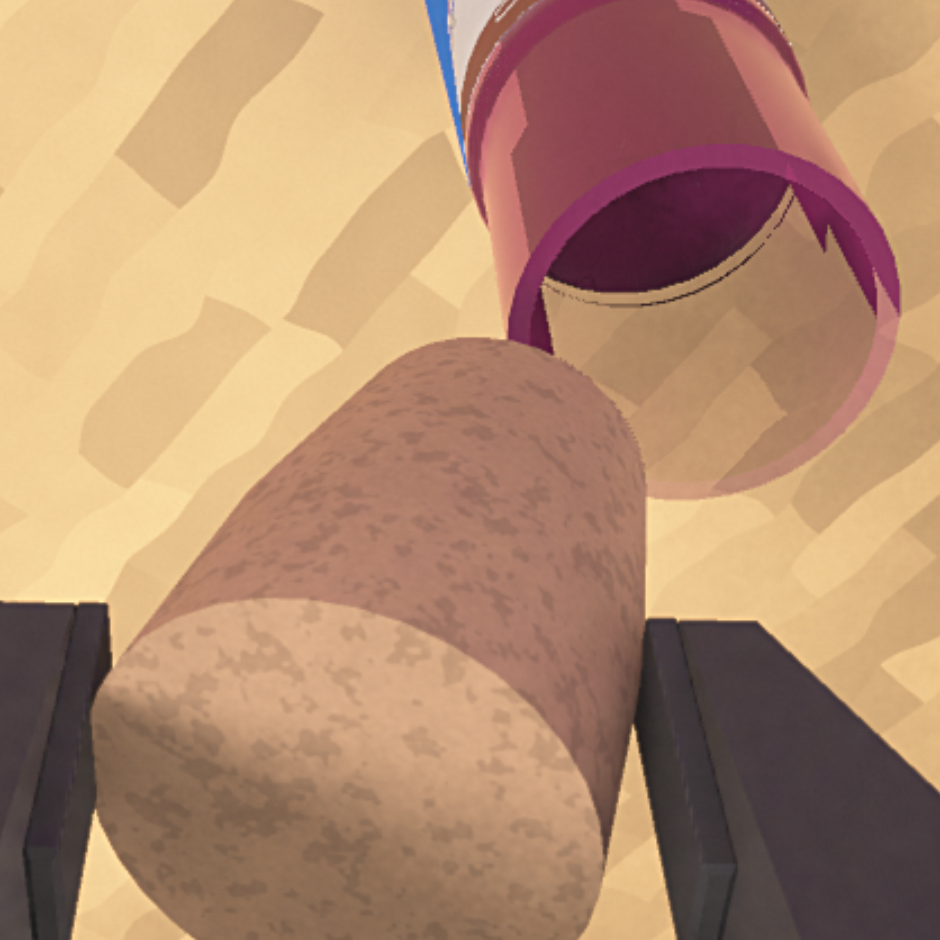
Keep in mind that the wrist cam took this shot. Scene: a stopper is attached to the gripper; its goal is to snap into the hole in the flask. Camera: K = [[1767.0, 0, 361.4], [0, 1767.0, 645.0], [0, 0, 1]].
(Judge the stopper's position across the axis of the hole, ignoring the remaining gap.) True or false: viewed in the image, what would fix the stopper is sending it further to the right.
True
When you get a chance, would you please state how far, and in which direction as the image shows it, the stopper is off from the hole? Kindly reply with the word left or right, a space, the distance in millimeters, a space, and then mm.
left 22 mm
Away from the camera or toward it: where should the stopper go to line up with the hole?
Away from it
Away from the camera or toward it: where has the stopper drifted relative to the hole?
Toward it
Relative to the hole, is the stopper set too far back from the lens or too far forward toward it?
Too far forward toward the lens, 8 mm.
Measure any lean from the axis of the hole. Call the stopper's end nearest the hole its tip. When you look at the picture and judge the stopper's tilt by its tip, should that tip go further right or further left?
The tip should go further left.
